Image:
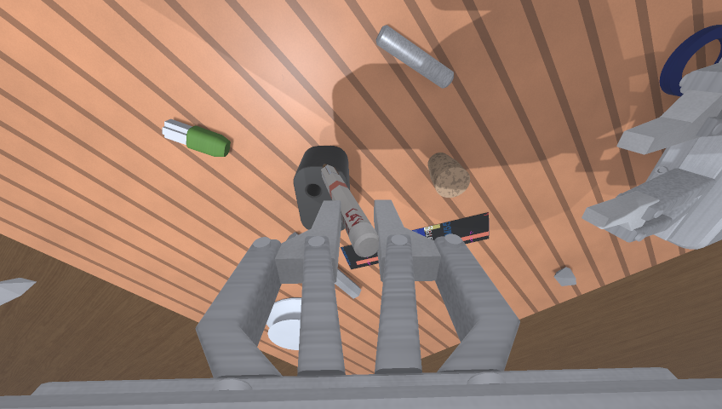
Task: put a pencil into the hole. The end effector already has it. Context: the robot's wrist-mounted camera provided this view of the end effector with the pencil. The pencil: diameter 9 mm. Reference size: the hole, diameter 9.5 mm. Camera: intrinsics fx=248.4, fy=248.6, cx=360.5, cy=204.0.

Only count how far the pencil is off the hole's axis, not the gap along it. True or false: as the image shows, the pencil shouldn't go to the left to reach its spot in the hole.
False
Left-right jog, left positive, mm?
2.2 mm
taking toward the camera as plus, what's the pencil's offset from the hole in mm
+21.0 mm
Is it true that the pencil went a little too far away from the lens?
No
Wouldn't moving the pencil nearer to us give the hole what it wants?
No
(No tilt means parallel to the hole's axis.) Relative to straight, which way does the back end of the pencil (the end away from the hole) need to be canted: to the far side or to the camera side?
Far side
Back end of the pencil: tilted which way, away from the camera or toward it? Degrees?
Toward the camera, 11.3°
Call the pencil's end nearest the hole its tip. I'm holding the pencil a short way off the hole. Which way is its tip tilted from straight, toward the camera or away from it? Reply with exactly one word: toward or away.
away
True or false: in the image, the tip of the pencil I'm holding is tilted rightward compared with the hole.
False
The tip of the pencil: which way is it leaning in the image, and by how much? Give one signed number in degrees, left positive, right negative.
12.4°
